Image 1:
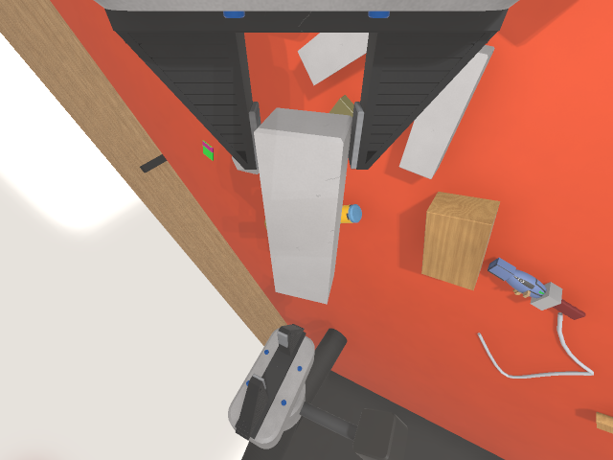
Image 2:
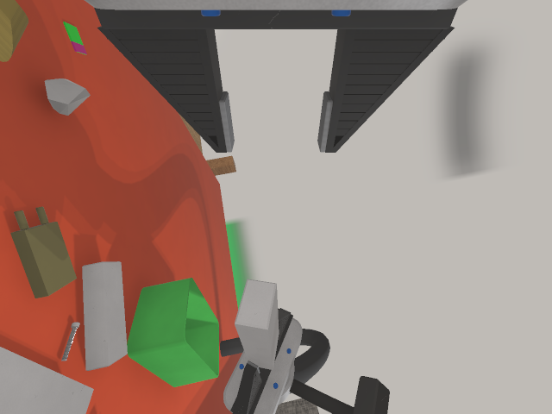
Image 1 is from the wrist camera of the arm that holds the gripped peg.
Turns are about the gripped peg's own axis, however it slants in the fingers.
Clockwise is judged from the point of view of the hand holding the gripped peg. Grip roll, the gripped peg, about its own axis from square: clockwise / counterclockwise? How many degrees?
Clockwise, 15°

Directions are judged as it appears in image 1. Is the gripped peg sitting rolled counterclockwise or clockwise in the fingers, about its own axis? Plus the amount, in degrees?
Clockwise, 15°

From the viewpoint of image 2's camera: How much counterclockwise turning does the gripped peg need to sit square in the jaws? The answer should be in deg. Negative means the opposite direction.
-15
